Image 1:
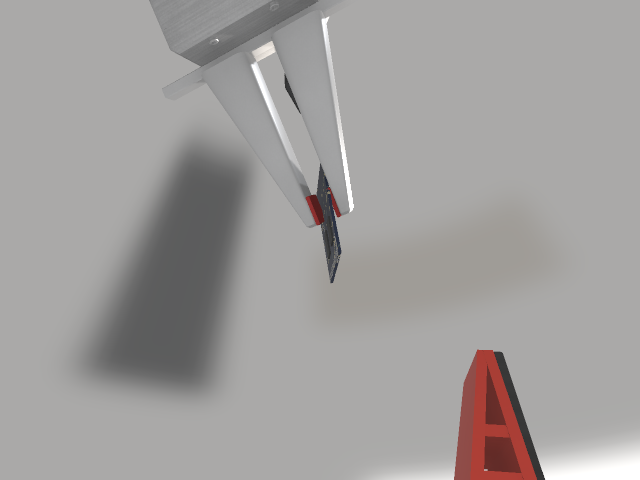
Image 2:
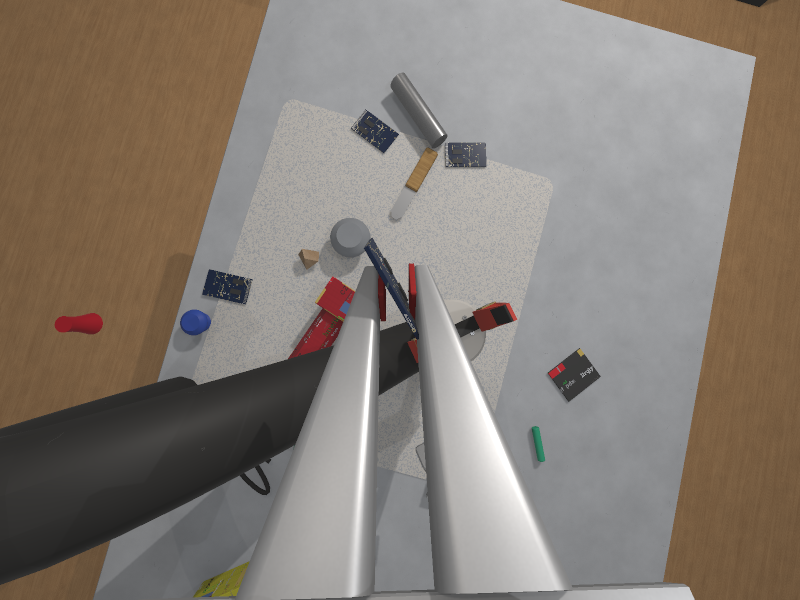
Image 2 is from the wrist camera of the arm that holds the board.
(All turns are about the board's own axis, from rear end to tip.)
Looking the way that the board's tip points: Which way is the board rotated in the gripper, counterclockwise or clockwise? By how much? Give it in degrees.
counterclockwise, 28°

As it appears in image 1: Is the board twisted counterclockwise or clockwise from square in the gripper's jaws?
clockwise

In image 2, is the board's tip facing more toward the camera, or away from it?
away
